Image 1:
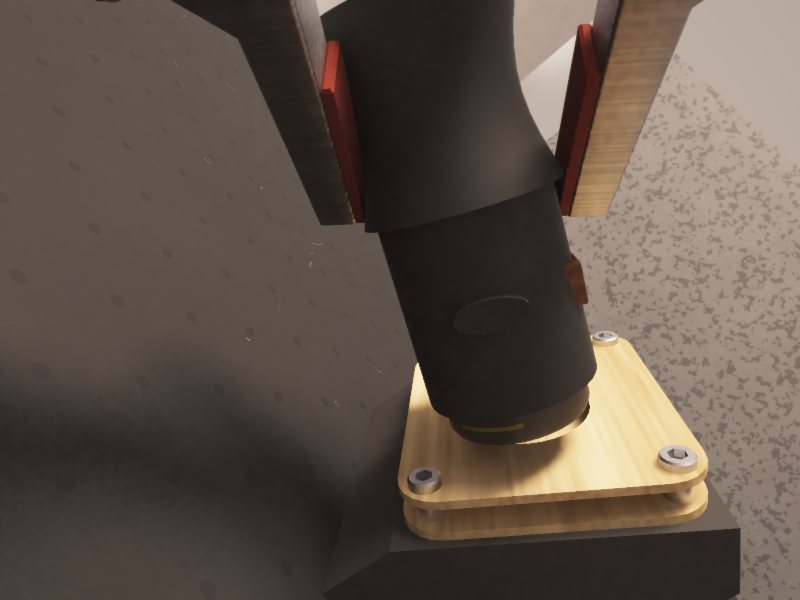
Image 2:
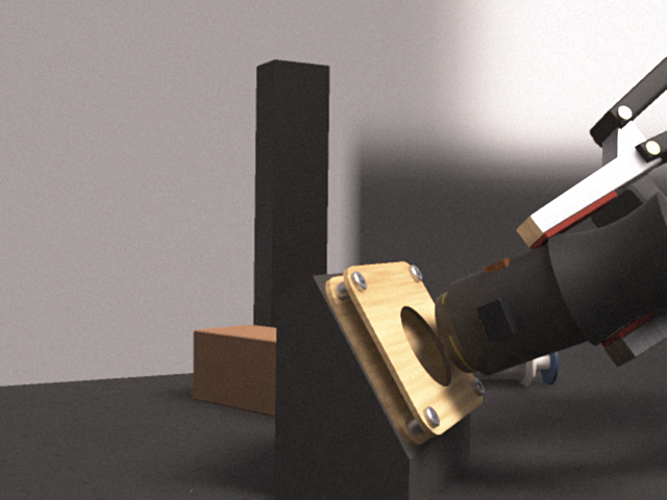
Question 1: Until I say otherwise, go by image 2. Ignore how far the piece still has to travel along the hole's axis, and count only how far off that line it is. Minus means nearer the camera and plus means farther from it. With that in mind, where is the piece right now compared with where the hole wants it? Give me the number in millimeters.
+12.2 mm

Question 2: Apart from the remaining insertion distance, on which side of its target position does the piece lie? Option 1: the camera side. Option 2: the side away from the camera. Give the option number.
2

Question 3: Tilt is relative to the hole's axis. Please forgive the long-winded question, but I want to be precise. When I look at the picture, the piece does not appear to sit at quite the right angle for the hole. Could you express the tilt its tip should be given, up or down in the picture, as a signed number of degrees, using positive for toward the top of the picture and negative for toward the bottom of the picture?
-8°

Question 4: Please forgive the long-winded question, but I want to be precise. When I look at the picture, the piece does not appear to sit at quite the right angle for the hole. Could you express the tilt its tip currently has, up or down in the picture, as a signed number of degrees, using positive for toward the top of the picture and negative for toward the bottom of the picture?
+8°

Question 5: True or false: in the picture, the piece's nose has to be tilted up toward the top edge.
False

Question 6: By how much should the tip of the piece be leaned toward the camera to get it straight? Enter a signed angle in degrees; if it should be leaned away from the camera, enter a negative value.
4°
